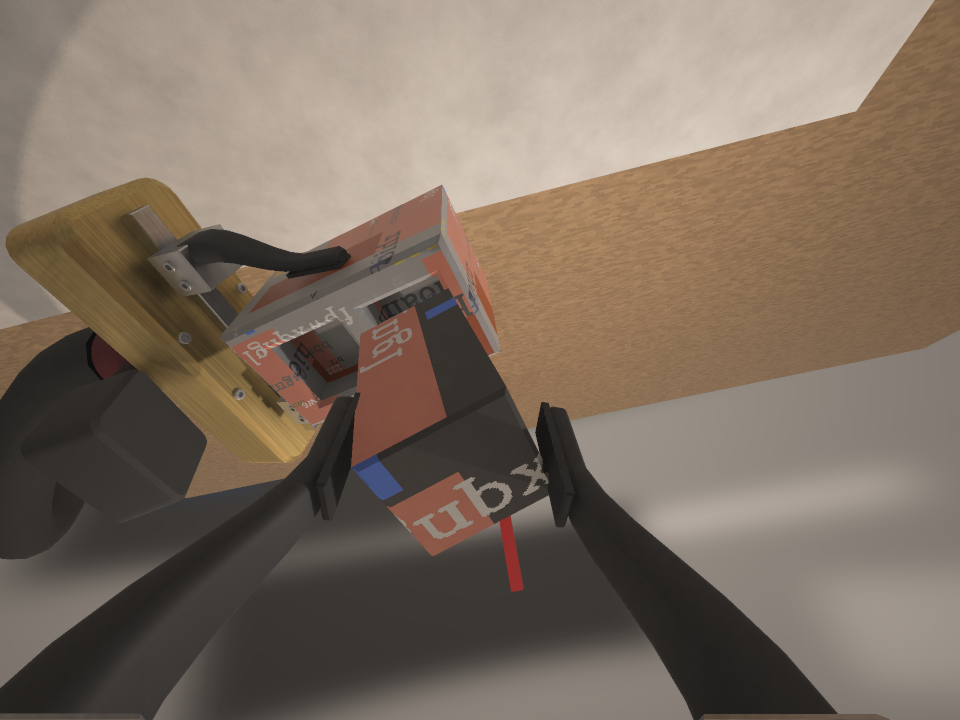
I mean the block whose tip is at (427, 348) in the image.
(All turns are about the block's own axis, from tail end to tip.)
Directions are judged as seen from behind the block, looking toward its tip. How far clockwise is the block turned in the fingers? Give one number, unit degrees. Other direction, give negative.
-29
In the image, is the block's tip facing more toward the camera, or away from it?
Away
